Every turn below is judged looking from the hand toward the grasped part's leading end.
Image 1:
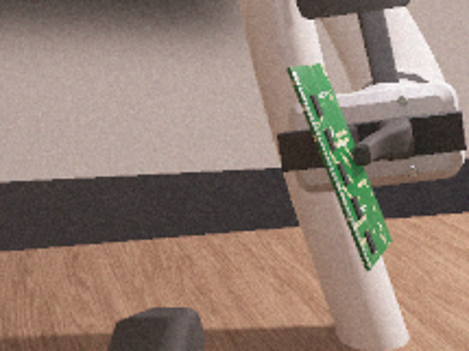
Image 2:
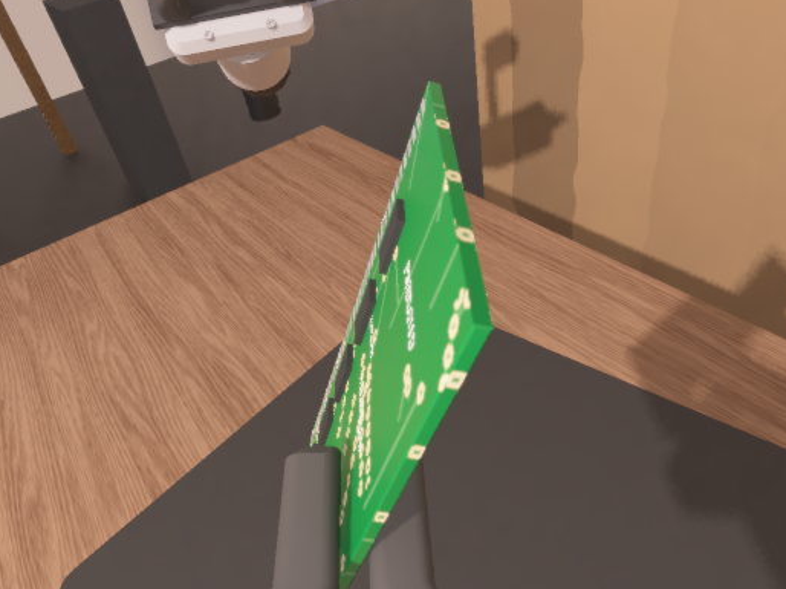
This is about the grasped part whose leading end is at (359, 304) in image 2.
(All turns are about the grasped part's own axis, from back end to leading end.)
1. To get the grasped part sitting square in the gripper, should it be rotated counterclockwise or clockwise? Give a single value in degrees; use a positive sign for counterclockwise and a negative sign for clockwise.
+14
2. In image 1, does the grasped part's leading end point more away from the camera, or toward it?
toward
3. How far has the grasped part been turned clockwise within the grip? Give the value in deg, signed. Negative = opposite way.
+14
